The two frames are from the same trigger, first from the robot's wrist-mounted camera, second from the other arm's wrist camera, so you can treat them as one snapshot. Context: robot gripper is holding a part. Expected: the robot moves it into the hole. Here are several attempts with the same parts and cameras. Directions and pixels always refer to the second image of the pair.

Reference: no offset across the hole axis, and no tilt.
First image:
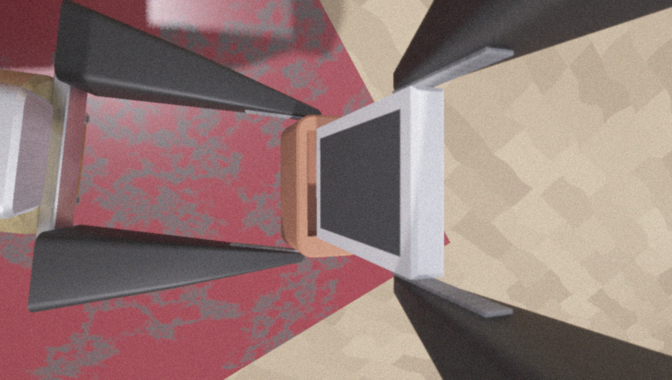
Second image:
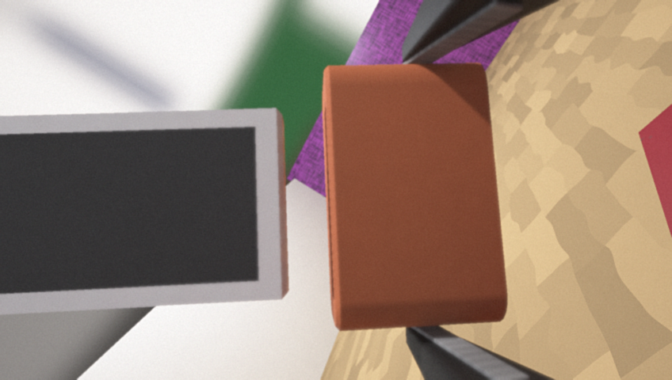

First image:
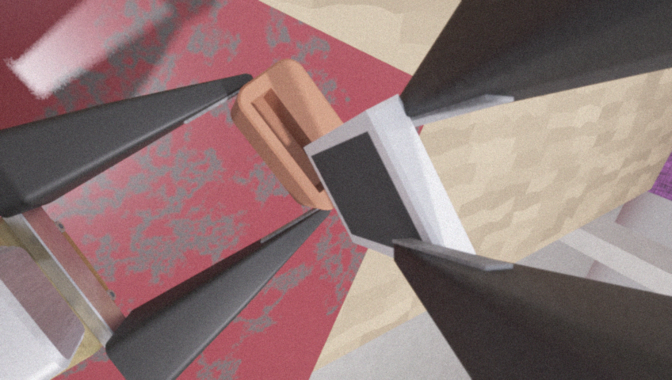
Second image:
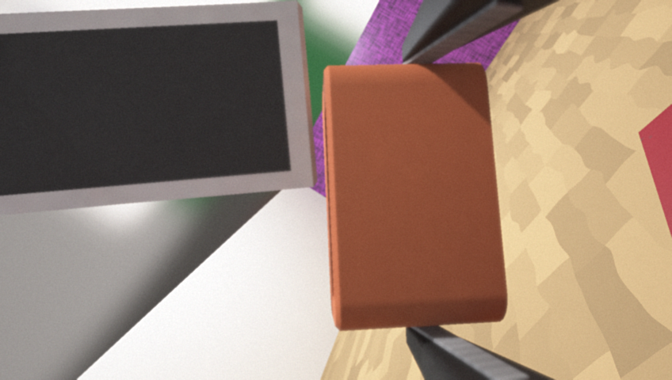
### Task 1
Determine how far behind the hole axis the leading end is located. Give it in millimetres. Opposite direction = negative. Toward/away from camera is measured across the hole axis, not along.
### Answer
5.0

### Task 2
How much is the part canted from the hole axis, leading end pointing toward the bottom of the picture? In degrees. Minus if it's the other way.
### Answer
-2.7

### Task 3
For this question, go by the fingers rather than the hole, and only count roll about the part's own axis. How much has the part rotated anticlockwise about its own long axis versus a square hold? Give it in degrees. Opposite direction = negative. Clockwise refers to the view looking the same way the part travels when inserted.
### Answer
27.7

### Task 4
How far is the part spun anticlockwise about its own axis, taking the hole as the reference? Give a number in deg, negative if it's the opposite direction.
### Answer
-10.5
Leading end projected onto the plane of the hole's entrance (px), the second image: (324, 97)
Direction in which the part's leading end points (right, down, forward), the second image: [0.99, -0.09, 0.10]
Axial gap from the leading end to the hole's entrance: 3.0 mm

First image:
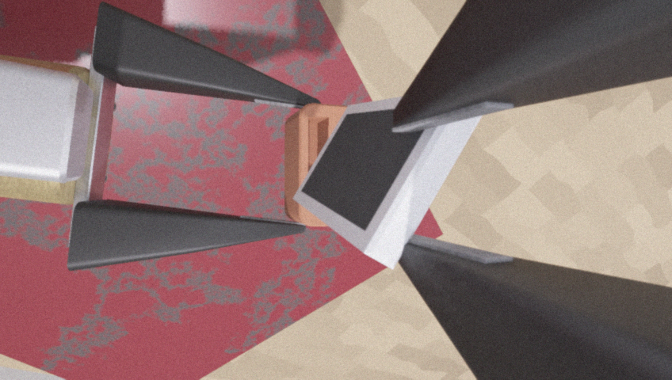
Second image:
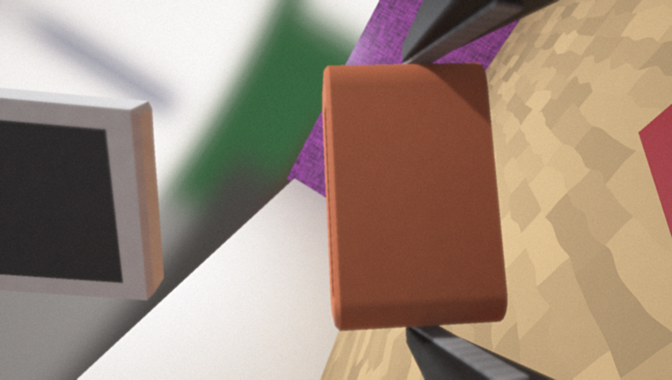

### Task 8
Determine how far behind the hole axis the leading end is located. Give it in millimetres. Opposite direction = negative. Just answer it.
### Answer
-5.5

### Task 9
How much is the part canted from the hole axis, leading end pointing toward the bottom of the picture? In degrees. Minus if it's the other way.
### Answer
7.0

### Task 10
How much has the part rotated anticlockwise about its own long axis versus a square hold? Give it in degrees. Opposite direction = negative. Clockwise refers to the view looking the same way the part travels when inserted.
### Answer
-30.2

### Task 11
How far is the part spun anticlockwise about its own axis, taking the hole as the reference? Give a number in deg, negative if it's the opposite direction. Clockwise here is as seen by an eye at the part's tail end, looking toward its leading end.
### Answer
-29.6
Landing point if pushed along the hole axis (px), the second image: (330, 198)
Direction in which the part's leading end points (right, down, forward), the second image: [1.00, 0.08, 0.05]
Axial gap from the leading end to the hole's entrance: 31.5 mm
